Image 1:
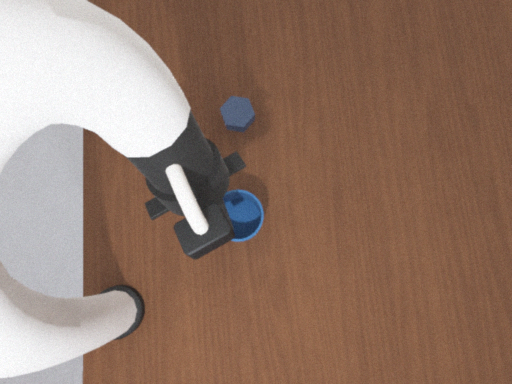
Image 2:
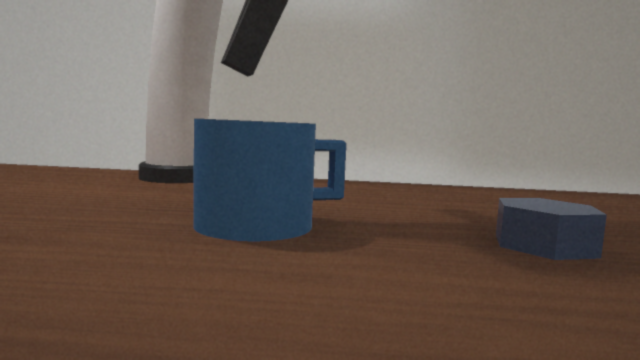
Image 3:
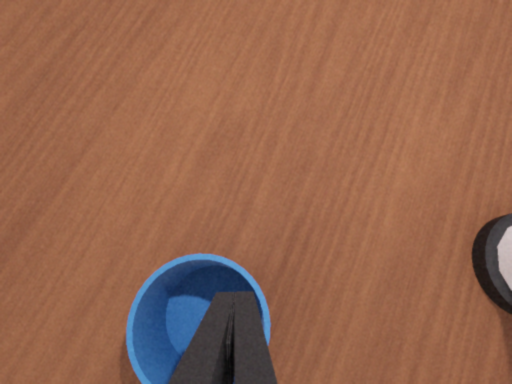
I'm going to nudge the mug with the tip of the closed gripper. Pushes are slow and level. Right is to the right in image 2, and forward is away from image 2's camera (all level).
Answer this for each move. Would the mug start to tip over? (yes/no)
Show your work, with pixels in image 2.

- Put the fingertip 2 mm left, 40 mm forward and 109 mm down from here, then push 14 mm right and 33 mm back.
Center of mass: (262, 183)
Path: (241, 202) to (251, 210)
The push is 6 mm up, and the edge of the base is 42 mm past the center of mass.
Tipping takes table friction over about 7.0, and most tables have less.
Answer: no
